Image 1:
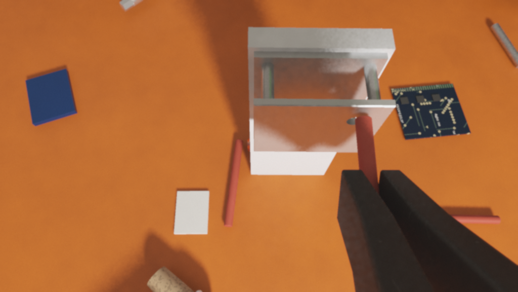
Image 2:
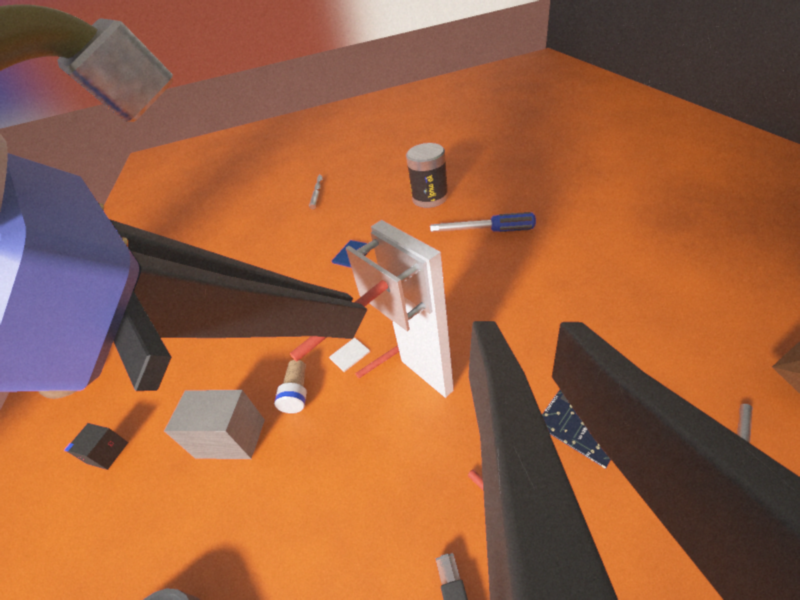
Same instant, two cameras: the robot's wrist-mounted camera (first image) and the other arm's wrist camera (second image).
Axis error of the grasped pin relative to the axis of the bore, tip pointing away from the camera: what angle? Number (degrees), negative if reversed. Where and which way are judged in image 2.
-4
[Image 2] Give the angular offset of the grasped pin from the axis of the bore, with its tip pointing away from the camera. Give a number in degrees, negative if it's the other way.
-4
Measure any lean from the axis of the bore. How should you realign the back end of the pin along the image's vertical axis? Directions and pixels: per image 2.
Tilt it up
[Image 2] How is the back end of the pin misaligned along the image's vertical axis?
Tilted down
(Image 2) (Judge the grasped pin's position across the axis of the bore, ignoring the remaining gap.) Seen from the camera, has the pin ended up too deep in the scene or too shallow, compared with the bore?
Too shallow
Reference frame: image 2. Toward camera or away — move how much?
5.2 mm away from the camera.
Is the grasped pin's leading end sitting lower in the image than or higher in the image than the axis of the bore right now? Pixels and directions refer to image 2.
Higher
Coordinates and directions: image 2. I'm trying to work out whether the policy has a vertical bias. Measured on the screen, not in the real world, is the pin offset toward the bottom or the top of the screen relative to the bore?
Top
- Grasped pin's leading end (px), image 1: [363, 118]
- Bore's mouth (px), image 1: [354, 121]
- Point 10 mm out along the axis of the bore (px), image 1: [357, 144]
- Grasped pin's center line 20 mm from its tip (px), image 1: [367, 169]
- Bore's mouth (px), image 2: [387, 287]
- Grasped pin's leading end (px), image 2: [385, 283]
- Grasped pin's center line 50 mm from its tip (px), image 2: [320, 335]
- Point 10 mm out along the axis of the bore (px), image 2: [374, 296]
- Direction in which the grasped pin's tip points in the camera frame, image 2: [0.72, -0.60, 0.33]
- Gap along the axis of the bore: 1.6 mm
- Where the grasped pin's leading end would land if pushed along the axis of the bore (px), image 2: [387, 282]
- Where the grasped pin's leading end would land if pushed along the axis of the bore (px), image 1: [362, 114]
